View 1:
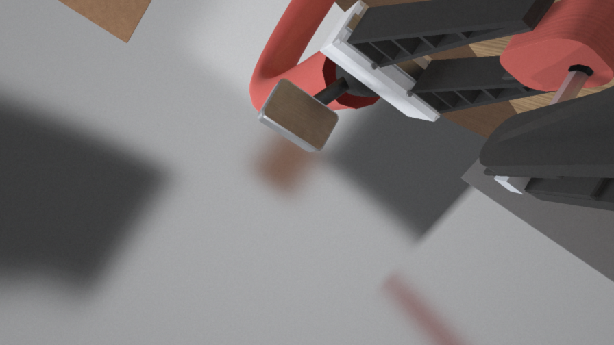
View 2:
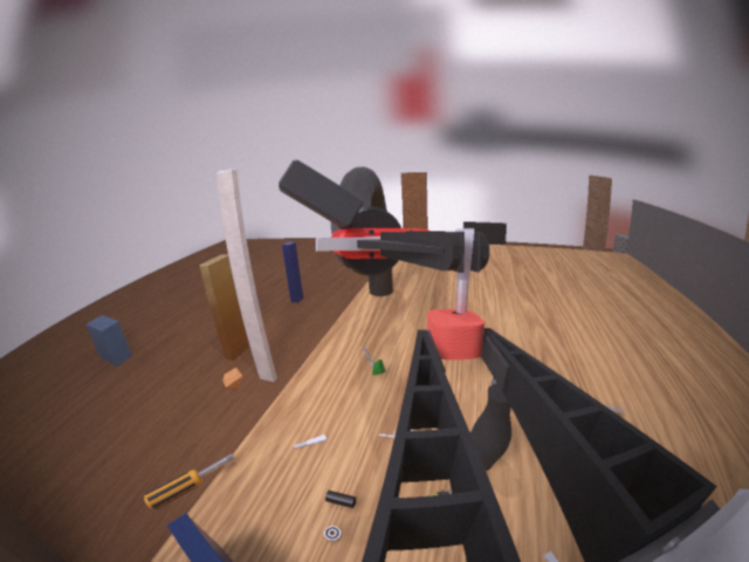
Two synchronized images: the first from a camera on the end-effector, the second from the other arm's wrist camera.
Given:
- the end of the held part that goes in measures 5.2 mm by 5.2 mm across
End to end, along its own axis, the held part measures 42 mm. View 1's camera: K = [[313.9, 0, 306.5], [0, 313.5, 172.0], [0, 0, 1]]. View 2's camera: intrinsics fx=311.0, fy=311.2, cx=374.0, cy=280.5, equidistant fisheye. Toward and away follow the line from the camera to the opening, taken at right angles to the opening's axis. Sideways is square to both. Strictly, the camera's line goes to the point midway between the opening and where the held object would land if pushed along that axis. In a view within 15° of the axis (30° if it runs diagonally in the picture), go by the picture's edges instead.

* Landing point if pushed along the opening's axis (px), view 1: (579, 74)
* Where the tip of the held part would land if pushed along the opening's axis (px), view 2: (461, 313)
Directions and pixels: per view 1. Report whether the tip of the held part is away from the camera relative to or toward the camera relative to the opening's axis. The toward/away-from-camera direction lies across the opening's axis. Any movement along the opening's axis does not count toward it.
Away
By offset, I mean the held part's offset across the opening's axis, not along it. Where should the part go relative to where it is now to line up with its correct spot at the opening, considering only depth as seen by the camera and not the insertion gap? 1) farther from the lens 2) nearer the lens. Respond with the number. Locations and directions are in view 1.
2
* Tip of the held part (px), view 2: (461, 312)
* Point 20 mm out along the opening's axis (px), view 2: (459, 273)
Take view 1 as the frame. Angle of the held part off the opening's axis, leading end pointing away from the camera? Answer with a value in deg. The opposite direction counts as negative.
0
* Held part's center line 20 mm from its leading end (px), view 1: (544, 129)
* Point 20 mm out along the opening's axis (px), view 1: (546, 125)
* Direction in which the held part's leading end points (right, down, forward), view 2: [0.00, 0.99, 0.15]
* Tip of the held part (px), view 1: (578, 75)
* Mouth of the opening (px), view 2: (458, 312)
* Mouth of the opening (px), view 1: (580, 70)
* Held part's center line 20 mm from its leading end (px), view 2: (463, 272)
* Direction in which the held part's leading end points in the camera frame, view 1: [0.52, -0.85, -0.02]
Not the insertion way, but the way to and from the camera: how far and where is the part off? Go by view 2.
0.8 mm too close to the camera
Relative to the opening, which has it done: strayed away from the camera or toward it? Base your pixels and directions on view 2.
toward
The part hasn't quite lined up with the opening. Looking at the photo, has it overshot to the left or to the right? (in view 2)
It has overshot to the right.
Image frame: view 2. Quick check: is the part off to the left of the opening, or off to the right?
It's off to the right.
